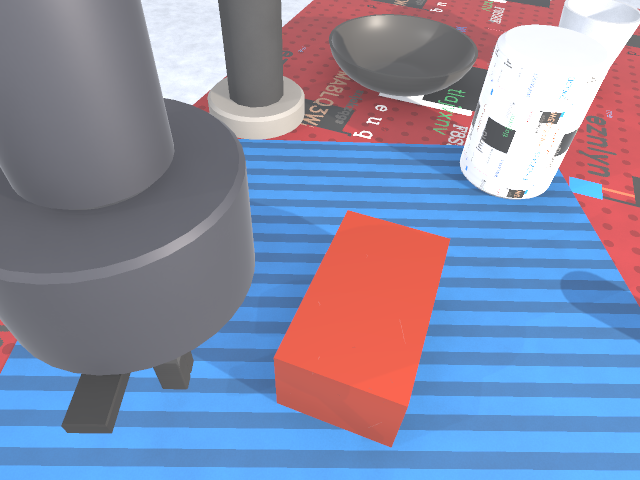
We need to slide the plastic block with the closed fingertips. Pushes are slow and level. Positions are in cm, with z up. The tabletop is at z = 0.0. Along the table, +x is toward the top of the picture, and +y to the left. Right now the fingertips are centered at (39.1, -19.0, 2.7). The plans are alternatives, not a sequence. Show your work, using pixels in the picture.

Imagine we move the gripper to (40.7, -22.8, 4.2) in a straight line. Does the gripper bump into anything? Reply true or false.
Path of the gripper's tip: (178, 374) to (256, 331)
Height above the table: 2.7 cm to 4.2 cm
Nothing is in the way.
Answer: false

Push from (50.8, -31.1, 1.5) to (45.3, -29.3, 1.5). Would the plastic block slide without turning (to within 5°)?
Center of mass: (367, 317)
Path: (394, 229) to (374, 293)
Looking along the push, its line passes 0.1 cm right of the center of mass.
That leaves almost no lever to turn it.
Answer: Yes.

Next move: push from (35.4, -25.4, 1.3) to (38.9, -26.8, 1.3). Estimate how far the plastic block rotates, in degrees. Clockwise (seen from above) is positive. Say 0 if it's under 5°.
Center of mass: (367, 317)
Path: (306, 466) to (336, 394)
Looking along the push, its line passes 0.1 cm left of the center of mass.
That leaves almost no lever to turn it.
Answer: 0
